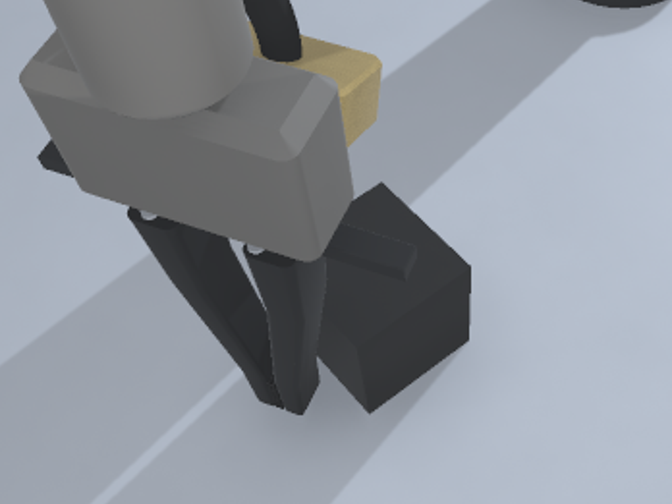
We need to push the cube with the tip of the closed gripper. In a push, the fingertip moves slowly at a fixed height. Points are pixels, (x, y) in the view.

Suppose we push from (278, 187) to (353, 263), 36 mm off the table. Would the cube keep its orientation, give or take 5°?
Yes
